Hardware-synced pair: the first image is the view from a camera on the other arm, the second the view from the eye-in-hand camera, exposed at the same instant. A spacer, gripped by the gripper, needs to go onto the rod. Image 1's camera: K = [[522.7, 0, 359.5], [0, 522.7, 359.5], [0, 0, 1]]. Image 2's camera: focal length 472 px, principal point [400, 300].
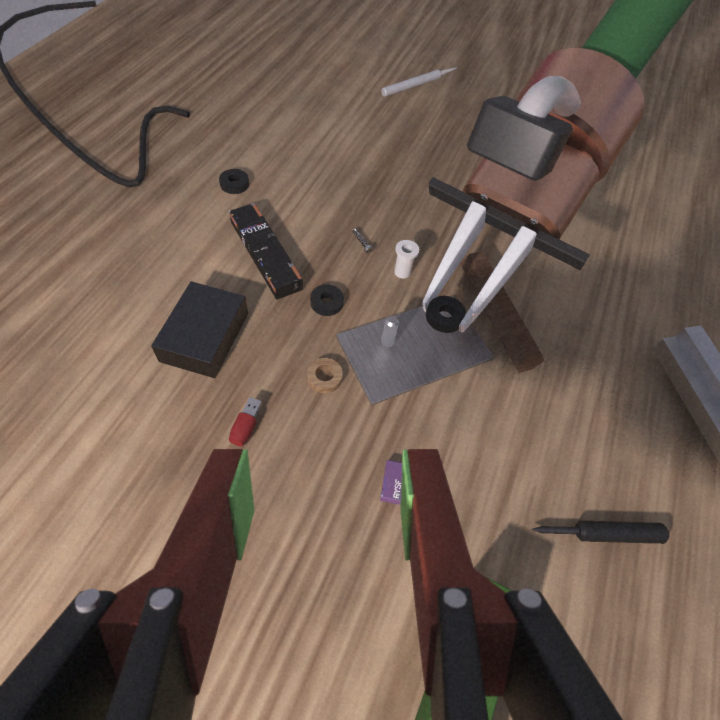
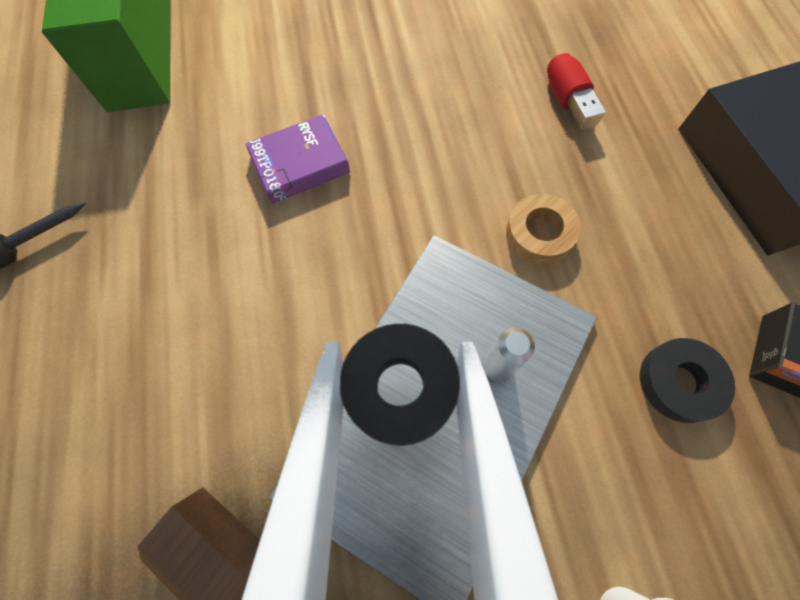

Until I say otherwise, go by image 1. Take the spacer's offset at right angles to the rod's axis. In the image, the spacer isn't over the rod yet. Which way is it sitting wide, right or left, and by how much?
Right, 31.8 mm
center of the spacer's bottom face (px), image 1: [444, 317]
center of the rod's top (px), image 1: [392, 319]
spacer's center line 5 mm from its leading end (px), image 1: [446, 312]
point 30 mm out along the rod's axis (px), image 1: [398, 290]
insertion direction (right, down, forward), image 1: [-0.07, 0.53, 0.85]
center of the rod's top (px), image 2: [517, 343]
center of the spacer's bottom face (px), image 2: [400, 386]
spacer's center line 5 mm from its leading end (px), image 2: [399, 382]
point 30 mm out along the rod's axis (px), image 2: [552, 300]
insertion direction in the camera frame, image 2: [0.01, 0.36, 0.93]
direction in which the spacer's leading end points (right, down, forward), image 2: [0.02, 0.35, 0.94]
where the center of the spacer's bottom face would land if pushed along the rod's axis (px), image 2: [401, 396]
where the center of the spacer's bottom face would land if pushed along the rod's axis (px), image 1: [440, 329]
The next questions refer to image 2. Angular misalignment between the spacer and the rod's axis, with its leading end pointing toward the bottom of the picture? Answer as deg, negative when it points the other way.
-1
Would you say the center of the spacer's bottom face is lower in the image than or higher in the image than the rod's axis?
lower
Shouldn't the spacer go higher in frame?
Yes
